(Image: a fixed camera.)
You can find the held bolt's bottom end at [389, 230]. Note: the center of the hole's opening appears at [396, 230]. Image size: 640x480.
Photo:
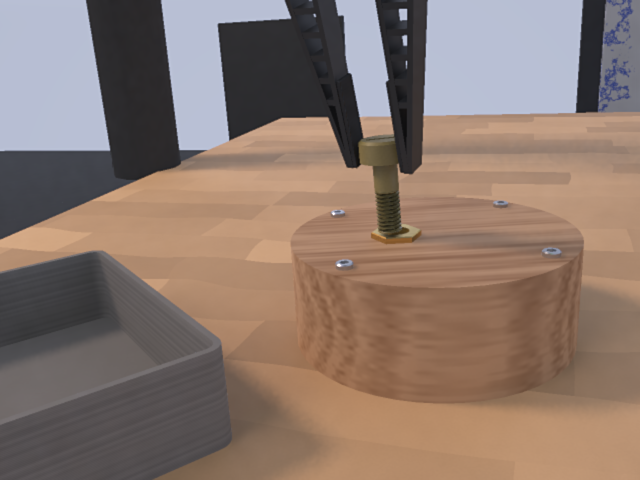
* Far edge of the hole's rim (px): [395, 226]
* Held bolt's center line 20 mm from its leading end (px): [386, 181]
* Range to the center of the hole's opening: 26.8 cm
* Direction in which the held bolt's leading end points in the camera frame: [0.10, 0.95, 0.31]
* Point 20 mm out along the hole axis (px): [395, 182]
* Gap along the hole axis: 0.001 m
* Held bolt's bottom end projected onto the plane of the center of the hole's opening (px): [389, 233]
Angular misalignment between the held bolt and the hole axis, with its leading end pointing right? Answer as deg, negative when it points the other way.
+3
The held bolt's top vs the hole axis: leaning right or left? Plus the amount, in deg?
3 degrees left
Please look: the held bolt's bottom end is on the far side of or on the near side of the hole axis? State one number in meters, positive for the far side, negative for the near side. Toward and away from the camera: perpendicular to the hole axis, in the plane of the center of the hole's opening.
-0.004
